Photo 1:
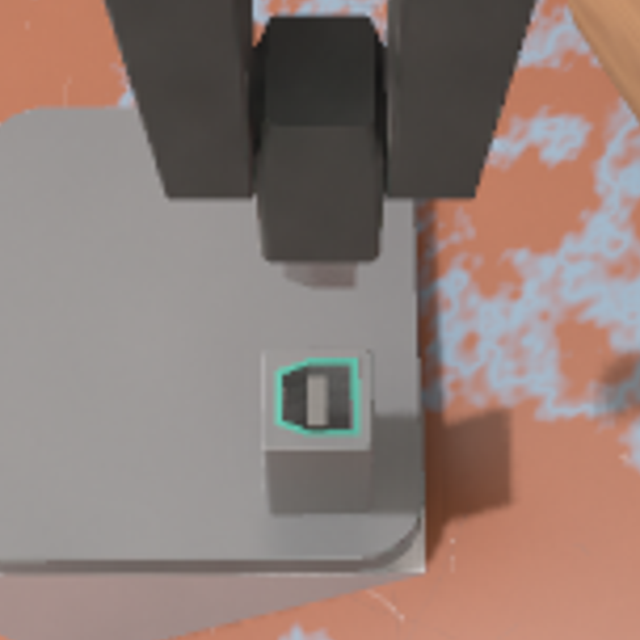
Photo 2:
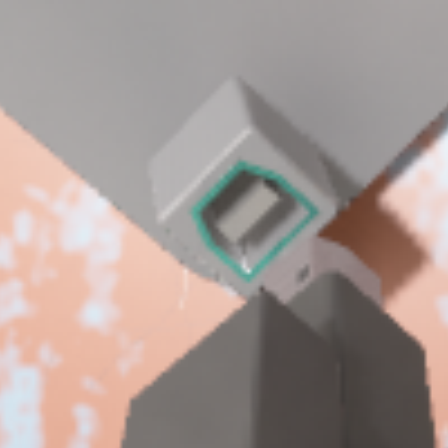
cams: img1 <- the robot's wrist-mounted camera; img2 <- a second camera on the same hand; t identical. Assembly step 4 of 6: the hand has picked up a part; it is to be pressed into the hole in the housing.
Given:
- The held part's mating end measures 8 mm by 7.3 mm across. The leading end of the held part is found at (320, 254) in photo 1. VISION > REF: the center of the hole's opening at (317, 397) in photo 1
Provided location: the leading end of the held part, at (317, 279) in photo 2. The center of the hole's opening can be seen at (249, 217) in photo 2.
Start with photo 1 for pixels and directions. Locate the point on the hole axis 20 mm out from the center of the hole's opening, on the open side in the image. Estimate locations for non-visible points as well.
(315, 300)
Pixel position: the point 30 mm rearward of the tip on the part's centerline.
(320, 107)
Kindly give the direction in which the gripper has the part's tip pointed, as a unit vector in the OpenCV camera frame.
[-0.02, 0.33, 0.94]
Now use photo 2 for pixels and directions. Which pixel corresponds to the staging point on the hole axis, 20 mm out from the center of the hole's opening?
(273, 301)
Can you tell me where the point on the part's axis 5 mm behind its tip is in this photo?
(318, 309)
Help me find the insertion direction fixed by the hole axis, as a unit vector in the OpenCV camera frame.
[-0.11, -0.46, 0.88]
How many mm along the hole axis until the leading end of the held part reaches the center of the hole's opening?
21.9 mm
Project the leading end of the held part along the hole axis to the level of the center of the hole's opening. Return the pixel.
(286, 188)
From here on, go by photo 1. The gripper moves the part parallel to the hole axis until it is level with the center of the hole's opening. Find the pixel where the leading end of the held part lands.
(322, 363)
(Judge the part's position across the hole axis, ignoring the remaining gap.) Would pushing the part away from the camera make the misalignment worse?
Yes
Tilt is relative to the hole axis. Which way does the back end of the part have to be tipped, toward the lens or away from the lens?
Away from the lens
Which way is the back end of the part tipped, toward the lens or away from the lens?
Toward the lens
